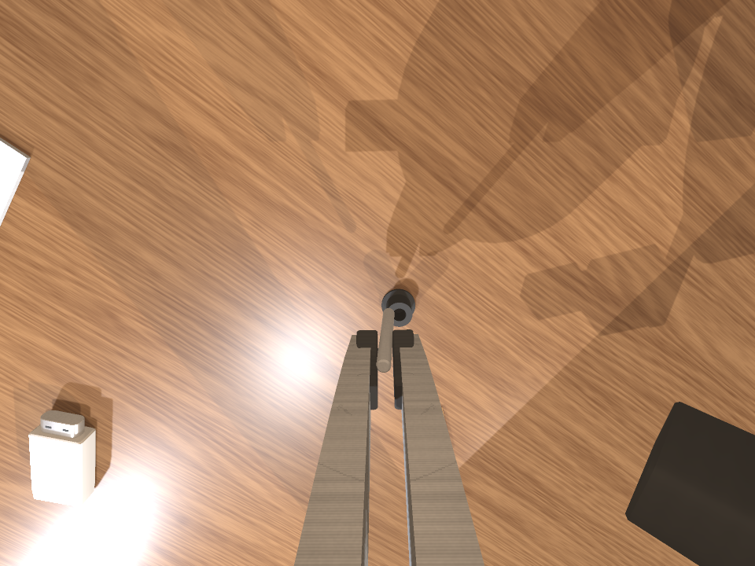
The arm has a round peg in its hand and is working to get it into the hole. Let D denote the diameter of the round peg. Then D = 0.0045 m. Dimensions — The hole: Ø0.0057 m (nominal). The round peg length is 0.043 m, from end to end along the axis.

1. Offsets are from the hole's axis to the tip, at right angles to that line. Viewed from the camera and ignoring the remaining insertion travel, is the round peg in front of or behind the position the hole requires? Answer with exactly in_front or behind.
in_front
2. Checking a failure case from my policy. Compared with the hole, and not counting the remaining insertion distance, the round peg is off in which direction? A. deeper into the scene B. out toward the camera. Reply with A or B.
B
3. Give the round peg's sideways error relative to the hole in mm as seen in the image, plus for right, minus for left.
-4.3 mm
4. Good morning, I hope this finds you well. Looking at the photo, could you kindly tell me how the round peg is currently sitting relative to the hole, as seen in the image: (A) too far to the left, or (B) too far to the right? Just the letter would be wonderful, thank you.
A
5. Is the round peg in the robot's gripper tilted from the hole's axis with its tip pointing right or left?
right
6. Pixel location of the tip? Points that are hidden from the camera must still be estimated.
[388, 312]
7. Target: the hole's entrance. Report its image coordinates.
[399, 314]
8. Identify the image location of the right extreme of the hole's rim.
[406, 314]
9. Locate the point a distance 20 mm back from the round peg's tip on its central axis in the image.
[386, 334]
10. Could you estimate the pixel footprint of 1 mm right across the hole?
2.4
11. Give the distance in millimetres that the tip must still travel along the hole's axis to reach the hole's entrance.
6.4 mm
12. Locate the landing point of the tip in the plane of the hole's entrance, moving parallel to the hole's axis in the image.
[388, 306]
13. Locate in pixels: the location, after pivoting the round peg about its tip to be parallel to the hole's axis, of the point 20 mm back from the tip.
[389, 334]
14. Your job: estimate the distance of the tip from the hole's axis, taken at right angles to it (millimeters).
5.8
